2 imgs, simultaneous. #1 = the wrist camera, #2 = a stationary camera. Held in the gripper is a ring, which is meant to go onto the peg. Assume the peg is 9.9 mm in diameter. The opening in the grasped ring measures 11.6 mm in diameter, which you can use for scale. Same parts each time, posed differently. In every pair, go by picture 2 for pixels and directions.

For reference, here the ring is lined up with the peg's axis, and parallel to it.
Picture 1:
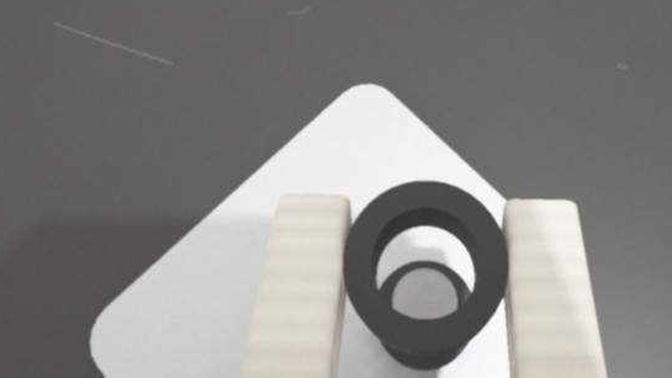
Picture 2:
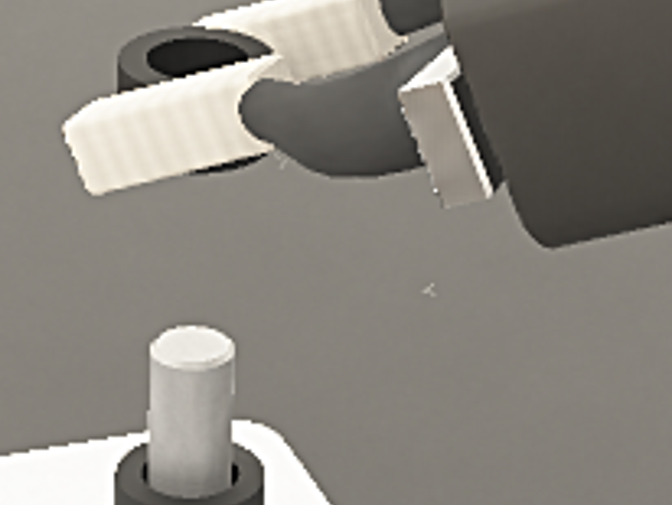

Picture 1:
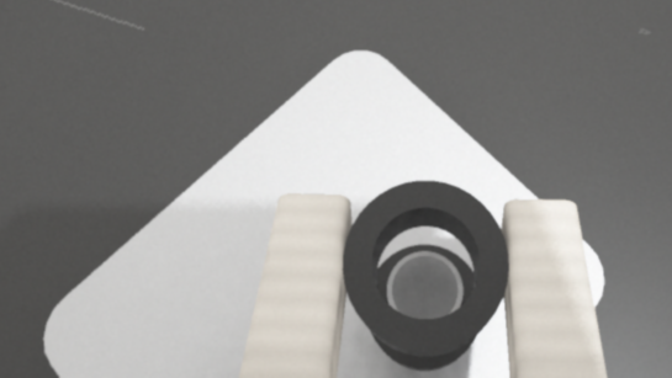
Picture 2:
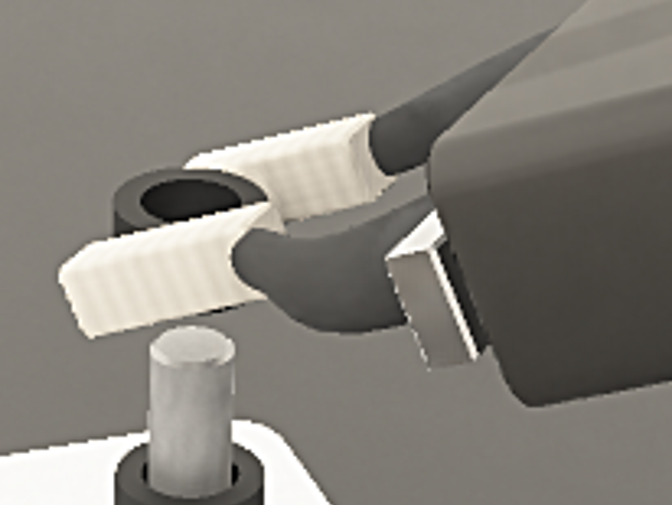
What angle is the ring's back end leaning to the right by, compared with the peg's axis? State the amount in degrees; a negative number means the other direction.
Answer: 0.0

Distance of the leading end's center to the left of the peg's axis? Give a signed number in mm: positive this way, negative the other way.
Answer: 0.5

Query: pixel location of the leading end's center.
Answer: (189, 279)

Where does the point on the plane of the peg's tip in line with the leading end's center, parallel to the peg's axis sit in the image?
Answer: (188, 342)

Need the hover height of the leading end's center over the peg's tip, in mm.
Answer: 8.4 mm
